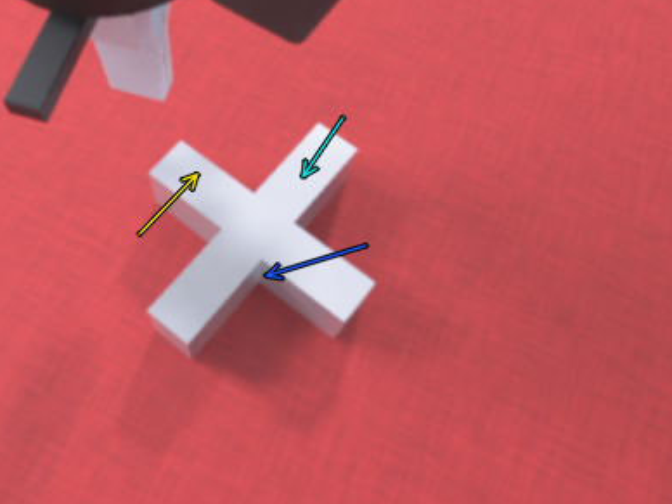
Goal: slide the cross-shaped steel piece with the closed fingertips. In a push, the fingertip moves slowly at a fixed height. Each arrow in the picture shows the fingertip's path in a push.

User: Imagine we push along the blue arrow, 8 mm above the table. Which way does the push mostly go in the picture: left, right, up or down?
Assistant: left

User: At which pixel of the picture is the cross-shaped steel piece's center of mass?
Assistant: (256, 238)

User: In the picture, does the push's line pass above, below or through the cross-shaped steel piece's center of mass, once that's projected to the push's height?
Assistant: Below it

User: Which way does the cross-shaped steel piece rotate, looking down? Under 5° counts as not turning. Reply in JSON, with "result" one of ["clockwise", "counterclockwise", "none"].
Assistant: {"result": "clockwise"}
